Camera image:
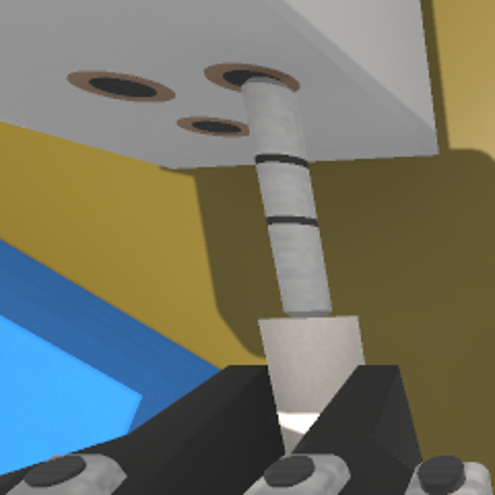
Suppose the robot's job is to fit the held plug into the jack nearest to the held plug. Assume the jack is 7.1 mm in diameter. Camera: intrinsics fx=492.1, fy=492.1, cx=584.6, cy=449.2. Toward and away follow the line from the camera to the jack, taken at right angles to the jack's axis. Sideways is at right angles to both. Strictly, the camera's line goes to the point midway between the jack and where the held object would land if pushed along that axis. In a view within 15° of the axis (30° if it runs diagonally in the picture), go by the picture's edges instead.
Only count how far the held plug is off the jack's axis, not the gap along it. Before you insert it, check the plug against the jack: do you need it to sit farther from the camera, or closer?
Farther
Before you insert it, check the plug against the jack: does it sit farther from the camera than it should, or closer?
Closer
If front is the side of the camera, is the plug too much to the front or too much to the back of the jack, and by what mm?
Too much to the front, 2.9 mm.
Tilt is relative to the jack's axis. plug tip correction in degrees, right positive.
-2
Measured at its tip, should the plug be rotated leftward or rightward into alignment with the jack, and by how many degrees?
Leftward, 2°
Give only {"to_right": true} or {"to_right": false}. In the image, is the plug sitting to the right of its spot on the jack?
{"to_right": true}
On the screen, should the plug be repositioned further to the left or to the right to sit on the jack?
It should be repositioned further to the left.
